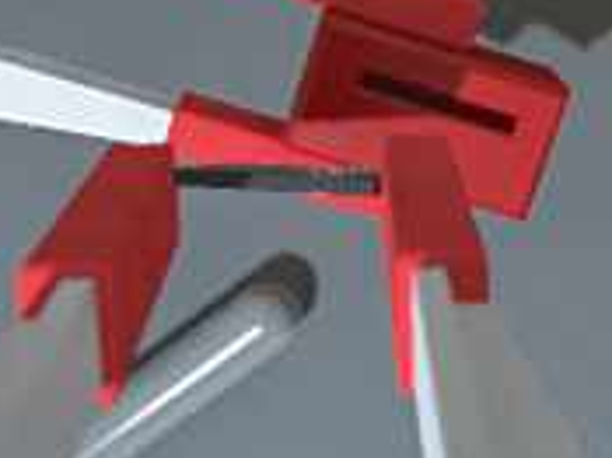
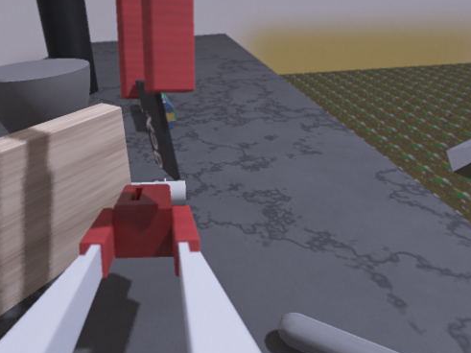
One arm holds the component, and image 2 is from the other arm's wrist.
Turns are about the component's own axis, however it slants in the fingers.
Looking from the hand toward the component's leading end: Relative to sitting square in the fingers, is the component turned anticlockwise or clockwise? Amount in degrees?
5° clockwise
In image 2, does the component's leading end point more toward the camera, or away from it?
Away
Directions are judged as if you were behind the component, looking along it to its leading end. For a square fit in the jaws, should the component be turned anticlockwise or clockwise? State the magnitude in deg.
5° anticlockwise
